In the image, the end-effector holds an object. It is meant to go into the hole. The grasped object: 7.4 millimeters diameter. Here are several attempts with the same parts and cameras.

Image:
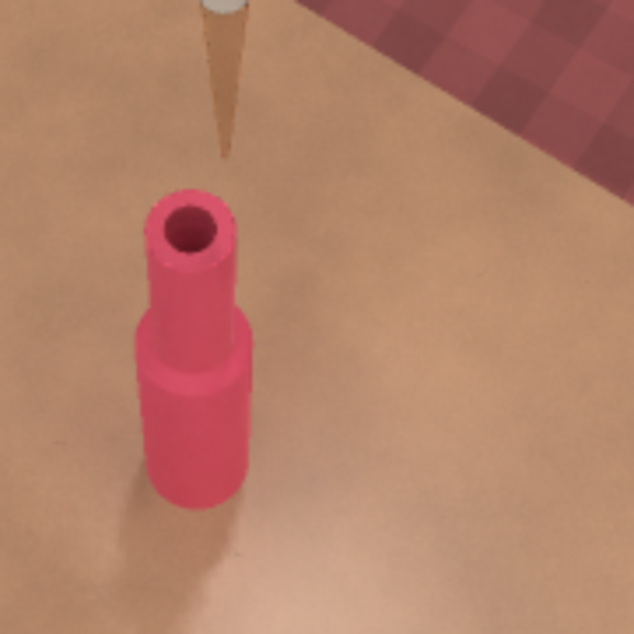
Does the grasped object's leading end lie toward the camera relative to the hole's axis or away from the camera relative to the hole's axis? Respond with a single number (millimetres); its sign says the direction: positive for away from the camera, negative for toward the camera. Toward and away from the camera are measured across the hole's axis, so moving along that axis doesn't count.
+2

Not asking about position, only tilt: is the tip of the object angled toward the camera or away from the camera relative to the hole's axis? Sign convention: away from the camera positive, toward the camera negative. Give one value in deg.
-2

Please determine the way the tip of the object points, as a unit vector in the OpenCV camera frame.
[0.02, 0.48, 0.88]

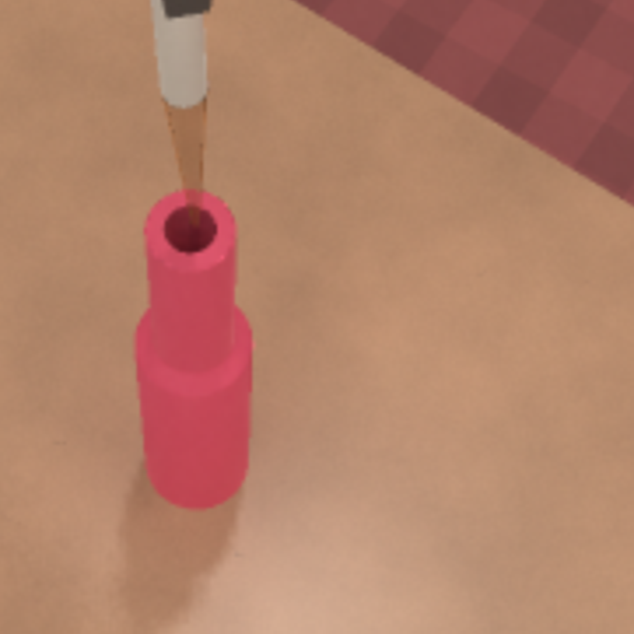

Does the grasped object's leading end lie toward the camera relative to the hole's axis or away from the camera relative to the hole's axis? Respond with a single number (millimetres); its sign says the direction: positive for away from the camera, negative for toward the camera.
+1

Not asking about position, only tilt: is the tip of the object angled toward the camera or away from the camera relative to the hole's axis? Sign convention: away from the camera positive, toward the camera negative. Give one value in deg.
0

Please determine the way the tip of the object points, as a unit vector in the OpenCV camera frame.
[0.05, 0.45, 0.89]

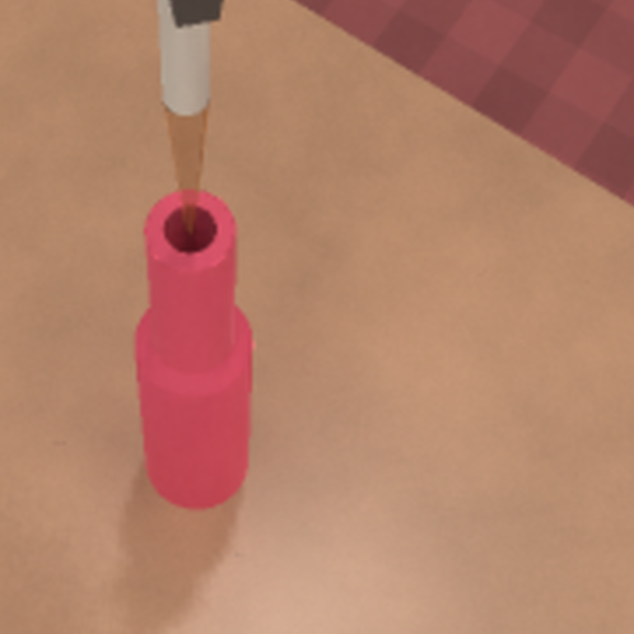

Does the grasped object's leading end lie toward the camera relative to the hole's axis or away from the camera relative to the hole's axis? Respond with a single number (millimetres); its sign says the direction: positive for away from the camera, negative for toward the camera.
0

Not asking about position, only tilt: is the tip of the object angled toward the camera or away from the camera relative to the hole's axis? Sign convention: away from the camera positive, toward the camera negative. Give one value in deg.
0

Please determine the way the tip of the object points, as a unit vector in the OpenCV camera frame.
[0.02, 0.45, 0.89]

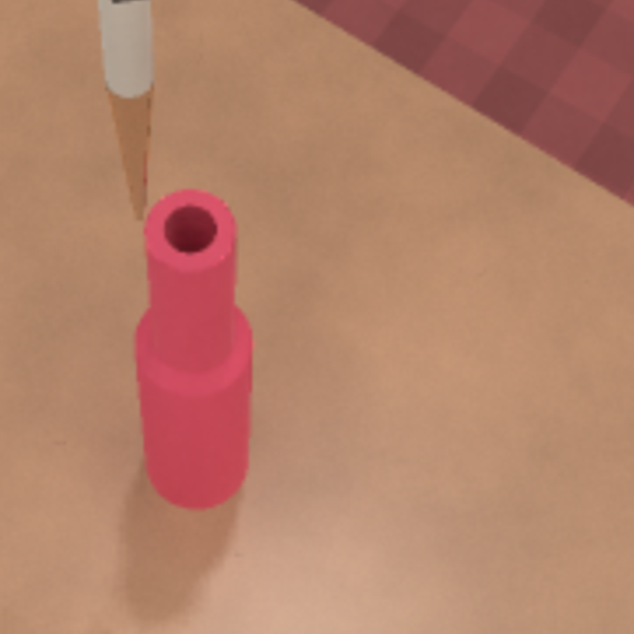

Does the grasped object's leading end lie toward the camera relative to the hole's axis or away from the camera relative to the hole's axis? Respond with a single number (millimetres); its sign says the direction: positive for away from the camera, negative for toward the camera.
-3

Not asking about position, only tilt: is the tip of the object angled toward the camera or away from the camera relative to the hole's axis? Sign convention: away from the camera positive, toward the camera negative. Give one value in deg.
0

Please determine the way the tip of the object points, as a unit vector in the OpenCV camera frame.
[0.01, 0.45, 0.89]

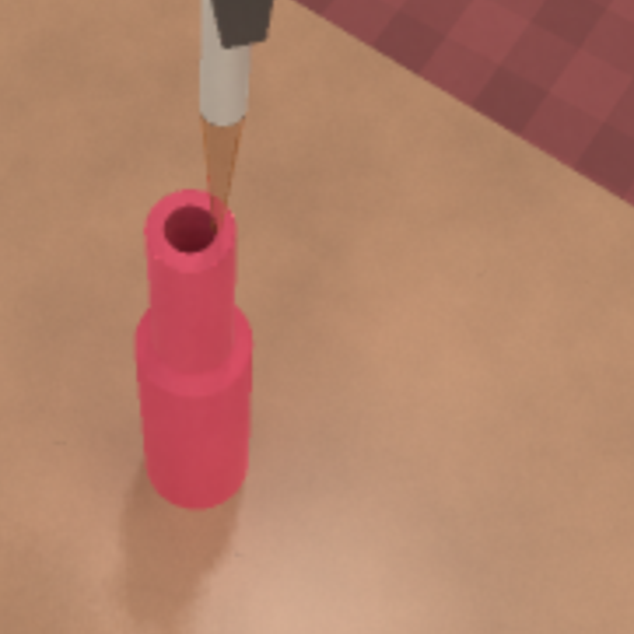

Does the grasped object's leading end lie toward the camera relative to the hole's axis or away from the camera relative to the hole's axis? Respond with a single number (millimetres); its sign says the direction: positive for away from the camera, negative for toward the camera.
0

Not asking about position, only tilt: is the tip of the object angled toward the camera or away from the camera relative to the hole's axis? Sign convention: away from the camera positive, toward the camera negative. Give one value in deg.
+2

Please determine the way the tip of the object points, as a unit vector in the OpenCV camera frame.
[0.00, 0.42, 0.91]

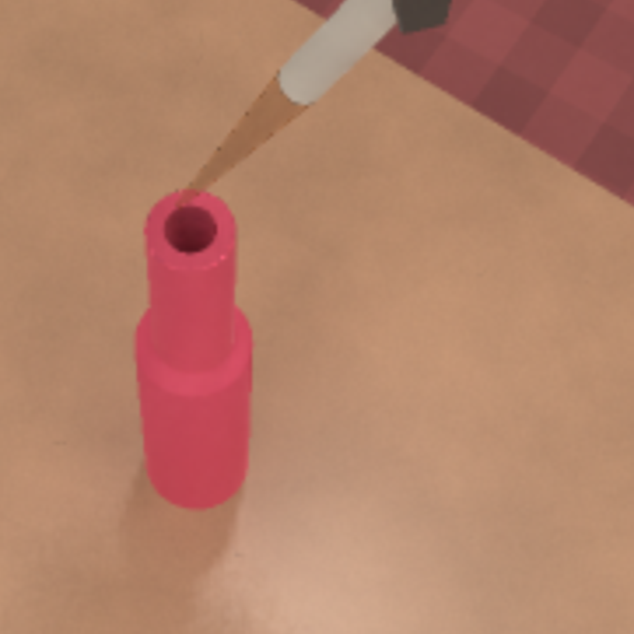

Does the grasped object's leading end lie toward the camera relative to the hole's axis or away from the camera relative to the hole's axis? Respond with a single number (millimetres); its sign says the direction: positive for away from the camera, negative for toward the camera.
0

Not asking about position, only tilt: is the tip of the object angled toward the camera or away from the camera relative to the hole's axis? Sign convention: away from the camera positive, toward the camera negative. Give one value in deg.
+3

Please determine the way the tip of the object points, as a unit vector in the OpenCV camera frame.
[-0.39, 0.39, 0.83]
